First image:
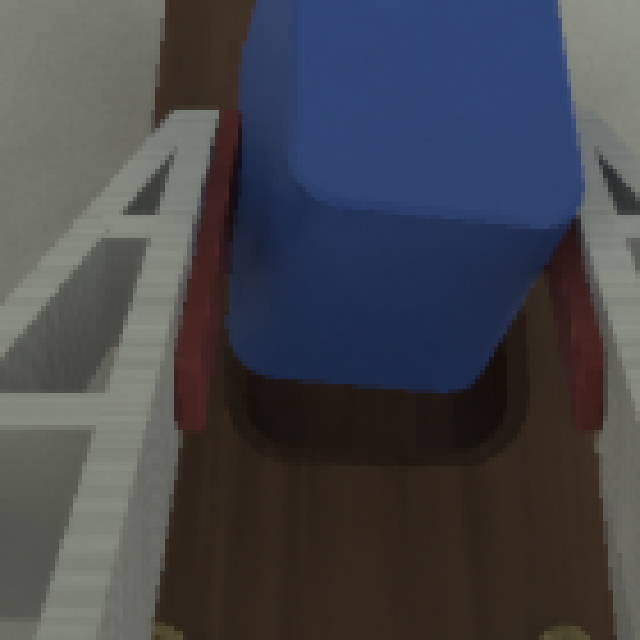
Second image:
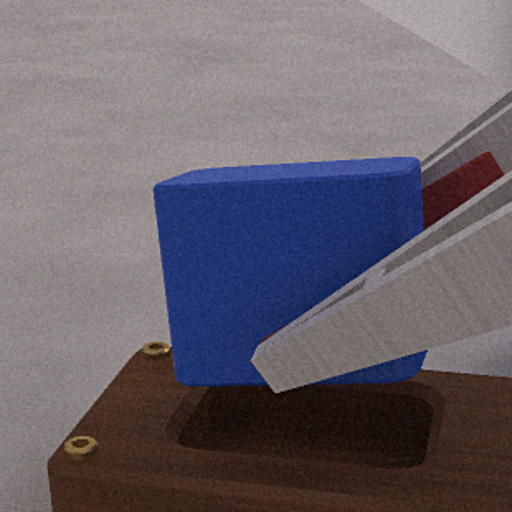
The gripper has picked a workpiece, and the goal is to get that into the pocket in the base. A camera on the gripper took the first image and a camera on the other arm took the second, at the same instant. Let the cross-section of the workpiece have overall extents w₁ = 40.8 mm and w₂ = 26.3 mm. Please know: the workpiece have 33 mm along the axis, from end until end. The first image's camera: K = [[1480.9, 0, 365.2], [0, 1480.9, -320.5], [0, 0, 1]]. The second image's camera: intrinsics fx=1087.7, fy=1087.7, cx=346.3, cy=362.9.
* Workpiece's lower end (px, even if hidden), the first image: [355, 195]
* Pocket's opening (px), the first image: [376, 237]
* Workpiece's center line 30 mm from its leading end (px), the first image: [423, 29]
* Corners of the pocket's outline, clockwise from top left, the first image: [258, 60], [490, 67], [515, 446], [239, 442]
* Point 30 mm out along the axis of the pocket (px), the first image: [397, 115]
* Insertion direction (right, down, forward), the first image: [-0.06, 0.67, 0.74]
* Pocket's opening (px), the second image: [309, 412]
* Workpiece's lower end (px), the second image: [306, 363]
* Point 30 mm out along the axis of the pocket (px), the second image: [310, 253]
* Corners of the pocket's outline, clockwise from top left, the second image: [214, 367], [437, 388], [421, 465], [168, 440]
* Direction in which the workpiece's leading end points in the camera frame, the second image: [0.07, 0.96, 0.27]
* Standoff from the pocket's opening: 11 mm
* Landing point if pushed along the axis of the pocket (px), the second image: [306, 420]
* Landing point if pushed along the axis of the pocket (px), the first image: [349, 237]

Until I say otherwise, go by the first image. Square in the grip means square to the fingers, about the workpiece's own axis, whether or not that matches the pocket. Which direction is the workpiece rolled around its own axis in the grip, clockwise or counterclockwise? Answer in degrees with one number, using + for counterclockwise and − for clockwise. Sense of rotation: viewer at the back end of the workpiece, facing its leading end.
1

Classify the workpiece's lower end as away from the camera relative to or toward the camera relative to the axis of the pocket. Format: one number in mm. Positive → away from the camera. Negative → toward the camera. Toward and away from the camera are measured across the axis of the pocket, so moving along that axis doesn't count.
0

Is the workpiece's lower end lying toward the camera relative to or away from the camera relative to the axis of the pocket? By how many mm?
0 mm

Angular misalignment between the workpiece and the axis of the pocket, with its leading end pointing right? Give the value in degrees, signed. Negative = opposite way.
-8

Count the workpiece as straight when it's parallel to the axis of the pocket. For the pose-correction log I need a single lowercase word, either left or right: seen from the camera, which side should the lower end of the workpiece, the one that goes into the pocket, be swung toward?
right

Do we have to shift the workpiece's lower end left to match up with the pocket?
No

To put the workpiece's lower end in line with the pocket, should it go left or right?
Right

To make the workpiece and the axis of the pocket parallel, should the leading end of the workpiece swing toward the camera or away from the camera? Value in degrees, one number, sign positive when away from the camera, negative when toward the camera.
8

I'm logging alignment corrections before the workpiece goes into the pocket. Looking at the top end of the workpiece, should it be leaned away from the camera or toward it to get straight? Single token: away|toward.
toward

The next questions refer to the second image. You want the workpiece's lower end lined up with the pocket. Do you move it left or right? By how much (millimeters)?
Right, 1 mm
